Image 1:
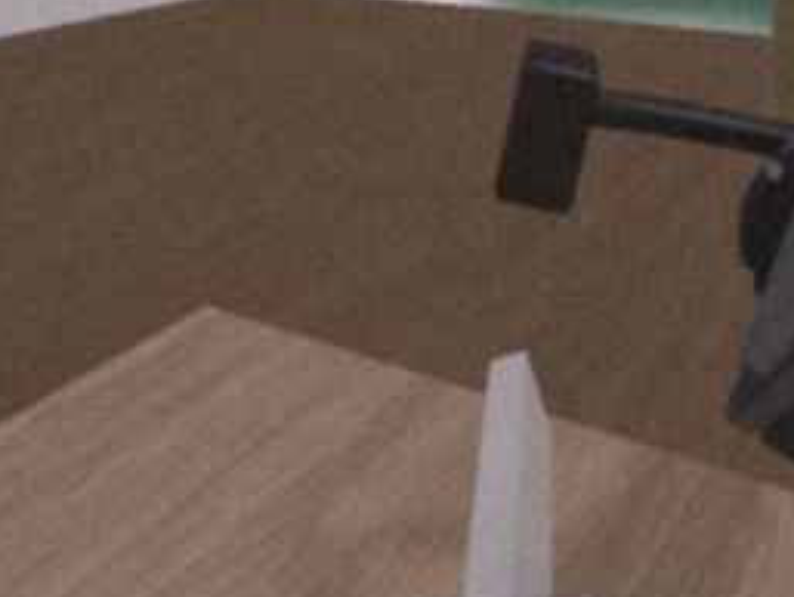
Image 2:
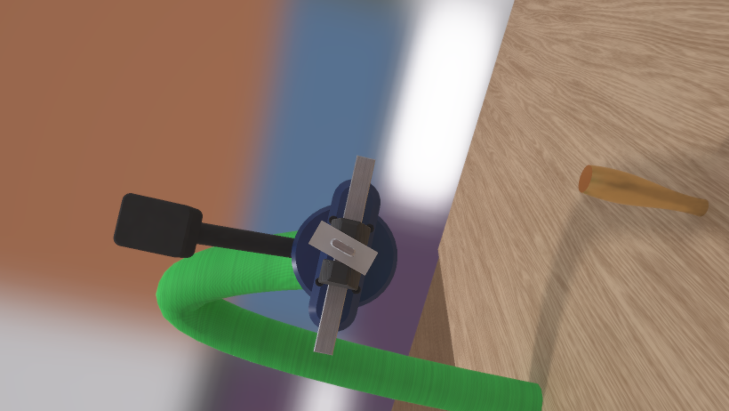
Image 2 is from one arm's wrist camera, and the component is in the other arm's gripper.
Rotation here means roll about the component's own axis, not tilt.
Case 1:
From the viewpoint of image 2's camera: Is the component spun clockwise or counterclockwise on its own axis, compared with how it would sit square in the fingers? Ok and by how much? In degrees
Clockwise, 17 degrees
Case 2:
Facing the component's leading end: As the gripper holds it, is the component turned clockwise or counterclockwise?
Clockwise
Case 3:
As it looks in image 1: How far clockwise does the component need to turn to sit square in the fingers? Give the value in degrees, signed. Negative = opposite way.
+17
